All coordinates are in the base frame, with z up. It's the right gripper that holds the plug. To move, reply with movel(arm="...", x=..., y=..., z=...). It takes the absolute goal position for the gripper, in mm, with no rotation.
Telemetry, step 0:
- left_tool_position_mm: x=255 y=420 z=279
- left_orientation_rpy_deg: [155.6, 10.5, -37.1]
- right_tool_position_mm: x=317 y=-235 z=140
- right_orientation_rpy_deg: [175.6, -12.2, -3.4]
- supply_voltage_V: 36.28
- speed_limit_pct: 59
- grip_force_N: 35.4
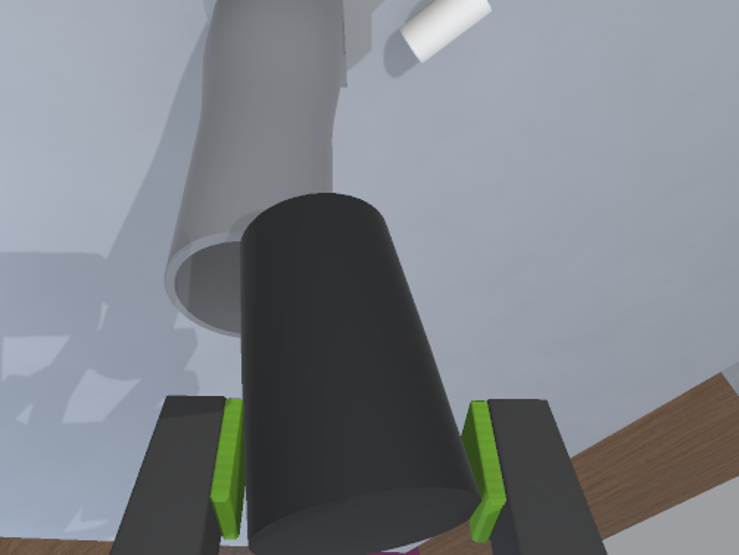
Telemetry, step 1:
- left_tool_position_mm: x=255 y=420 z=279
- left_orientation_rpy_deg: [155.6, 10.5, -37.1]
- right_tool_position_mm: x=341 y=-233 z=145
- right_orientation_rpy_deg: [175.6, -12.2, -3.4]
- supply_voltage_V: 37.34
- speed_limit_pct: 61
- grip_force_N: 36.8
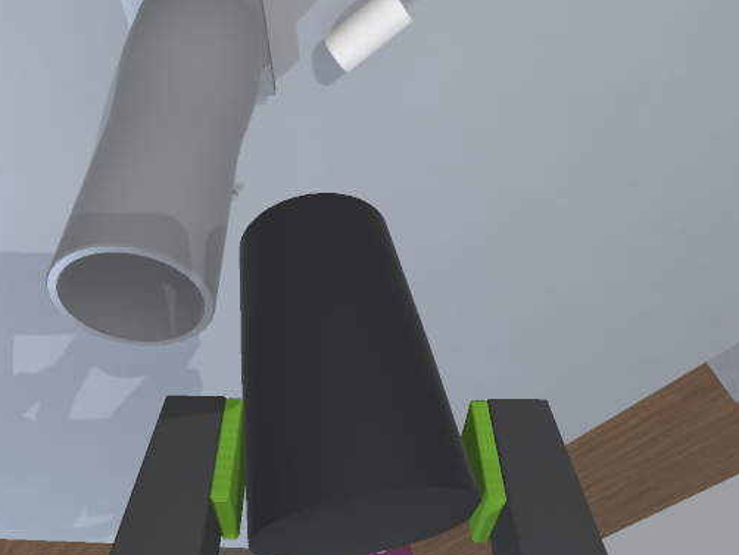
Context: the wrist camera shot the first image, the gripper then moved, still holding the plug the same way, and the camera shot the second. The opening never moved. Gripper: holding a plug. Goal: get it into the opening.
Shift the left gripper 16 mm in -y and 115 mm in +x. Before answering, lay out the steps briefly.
Now at x=255 y=420 z=279
Move by x=115 y=-16 z=0
x: 255 + 115 = 370
y: 420 - 16 = 404
z: 279 + 0 = 279
Answer: movel(arm="left", x=370, y=404, z=279)
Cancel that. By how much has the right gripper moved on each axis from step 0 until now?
x=24 y=2 z=5
